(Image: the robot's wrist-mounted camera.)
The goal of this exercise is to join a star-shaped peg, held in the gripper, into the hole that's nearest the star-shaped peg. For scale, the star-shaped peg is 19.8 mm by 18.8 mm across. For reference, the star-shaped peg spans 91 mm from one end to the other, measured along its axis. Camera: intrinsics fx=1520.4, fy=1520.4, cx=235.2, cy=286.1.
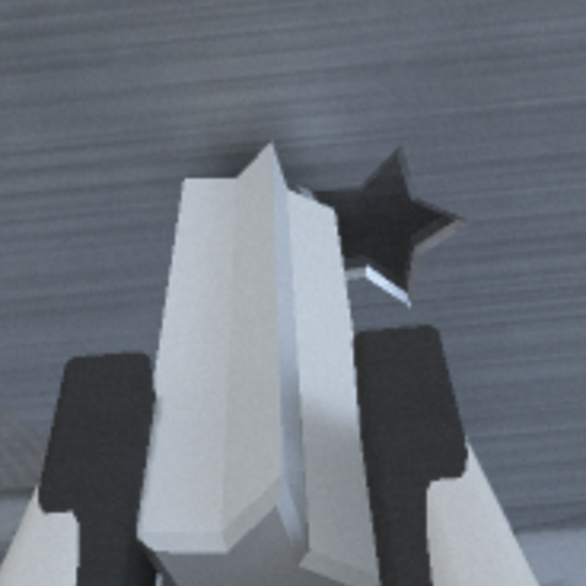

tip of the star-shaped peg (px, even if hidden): (254, 215)
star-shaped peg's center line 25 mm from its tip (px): (253, 284)
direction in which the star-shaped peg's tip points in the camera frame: [0.01, -0.36, 0.93]
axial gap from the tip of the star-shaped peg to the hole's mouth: 8.0 mm
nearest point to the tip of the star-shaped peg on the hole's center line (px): (382, 252)
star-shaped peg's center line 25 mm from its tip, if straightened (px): (254, 293)
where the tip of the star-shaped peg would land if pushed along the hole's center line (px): (254, 193)

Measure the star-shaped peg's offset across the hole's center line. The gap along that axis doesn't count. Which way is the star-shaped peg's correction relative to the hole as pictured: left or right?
Right

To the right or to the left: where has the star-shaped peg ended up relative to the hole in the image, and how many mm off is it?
To the left, 16.1 mm

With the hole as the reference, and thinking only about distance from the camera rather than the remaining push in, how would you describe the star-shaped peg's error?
Closer to the camera than the target

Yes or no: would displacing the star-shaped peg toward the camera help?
No

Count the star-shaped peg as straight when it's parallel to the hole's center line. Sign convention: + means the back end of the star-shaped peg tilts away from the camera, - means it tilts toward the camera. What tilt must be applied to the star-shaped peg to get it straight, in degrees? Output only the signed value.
+3

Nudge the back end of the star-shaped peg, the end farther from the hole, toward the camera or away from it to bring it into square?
Away from it
